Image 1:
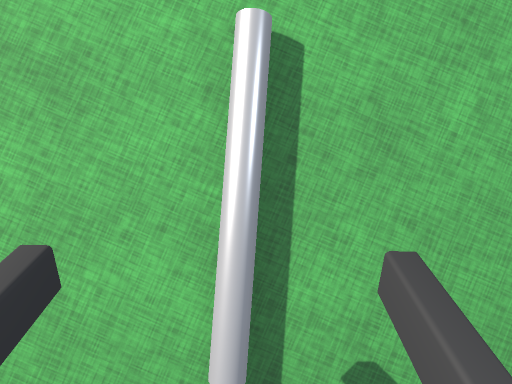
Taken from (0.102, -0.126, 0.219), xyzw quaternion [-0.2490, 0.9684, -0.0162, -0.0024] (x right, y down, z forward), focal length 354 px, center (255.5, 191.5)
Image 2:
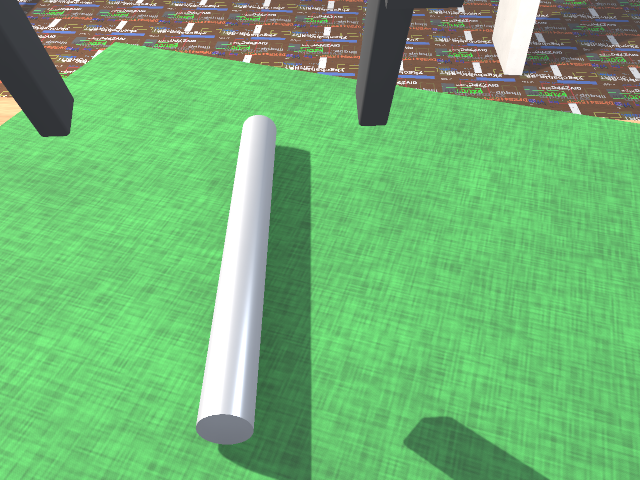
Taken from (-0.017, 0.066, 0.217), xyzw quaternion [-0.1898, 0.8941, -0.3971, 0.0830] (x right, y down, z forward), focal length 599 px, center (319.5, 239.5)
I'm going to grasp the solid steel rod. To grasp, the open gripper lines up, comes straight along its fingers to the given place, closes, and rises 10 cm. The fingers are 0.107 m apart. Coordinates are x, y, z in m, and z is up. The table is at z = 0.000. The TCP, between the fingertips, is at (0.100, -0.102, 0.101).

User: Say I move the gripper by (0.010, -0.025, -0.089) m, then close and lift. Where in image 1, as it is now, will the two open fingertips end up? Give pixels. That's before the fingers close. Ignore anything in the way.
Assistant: (147, 192) and (330, 196)

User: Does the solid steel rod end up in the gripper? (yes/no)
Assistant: yes
